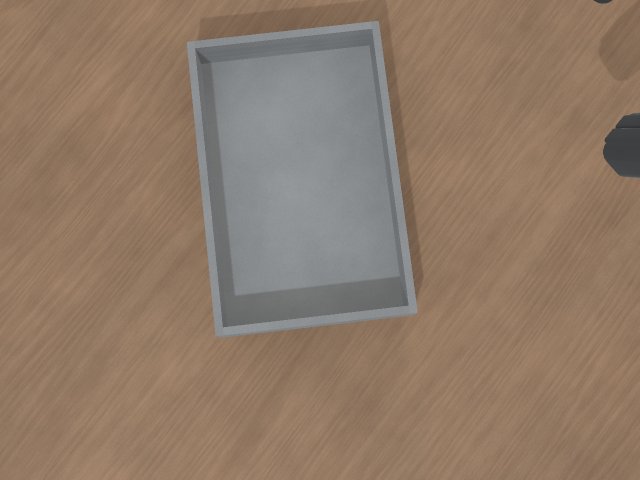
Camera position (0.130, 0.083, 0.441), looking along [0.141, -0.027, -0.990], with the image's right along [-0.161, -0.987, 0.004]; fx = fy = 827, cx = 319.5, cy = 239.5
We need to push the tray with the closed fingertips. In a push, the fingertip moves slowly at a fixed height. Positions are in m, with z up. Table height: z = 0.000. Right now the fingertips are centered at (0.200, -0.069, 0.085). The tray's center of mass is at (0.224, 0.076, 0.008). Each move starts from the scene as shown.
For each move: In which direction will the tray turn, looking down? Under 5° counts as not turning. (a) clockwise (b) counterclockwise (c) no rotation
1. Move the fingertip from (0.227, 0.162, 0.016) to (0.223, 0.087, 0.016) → c
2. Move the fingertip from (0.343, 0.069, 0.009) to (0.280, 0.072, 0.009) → c
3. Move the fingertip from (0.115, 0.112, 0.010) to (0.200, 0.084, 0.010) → c
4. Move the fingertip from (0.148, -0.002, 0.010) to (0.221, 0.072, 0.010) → a
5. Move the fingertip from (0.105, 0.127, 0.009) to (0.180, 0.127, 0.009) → a
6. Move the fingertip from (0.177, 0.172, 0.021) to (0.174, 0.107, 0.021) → b
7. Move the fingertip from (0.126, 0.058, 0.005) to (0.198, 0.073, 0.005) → c
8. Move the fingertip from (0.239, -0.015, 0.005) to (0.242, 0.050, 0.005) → b
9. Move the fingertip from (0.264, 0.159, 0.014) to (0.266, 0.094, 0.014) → a
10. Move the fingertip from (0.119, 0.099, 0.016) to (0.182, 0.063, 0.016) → b
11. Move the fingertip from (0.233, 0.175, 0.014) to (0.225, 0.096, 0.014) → c
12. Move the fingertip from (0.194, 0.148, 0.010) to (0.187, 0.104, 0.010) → b
